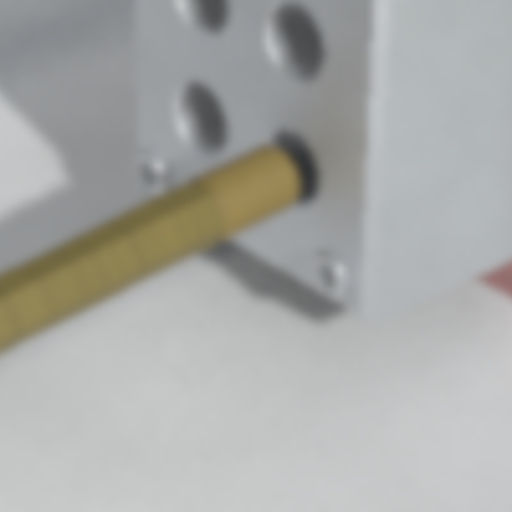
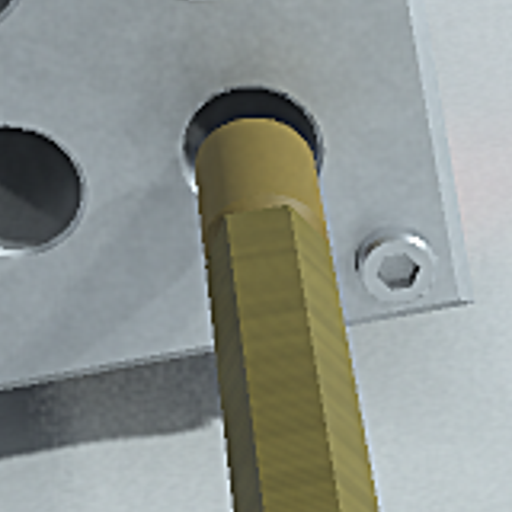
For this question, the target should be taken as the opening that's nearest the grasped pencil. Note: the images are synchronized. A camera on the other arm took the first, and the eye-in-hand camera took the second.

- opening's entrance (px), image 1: (291, 167)
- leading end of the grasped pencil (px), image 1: (281, 173)
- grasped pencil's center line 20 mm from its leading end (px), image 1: (152, 237)
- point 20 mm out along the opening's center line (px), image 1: (164, 219)
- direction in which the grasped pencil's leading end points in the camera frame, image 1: [0.80, -0.40, 0.45]
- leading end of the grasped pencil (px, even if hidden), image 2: (254, 163)
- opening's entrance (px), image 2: (251, 151)
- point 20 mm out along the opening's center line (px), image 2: (274, 278)
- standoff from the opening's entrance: 1.6 mm
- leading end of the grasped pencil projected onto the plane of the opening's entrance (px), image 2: (252, 153)
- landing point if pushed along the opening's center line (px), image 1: (291, 168)
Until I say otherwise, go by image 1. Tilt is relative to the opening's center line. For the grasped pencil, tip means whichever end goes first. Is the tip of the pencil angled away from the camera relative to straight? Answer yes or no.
no
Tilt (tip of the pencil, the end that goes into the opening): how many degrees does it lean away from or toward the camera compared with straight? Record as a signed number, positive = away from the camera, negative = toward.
-4°
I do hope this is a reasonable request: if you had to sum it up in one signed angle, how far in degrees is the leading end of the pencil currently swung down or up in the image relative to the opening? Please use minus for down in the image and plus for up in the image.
+4°
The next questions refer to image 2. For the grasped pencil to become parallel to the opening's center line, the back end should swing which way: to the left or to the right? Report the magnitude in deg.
1° right
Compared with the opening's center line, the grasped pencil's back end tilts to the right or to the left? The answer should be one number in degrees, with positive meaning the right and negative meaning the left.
-1
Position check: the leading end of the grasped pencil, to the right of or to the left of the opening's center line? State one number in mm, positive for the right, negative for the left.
0.0
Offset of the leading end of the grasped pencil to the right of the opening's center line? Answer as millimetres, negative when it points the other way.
0.0
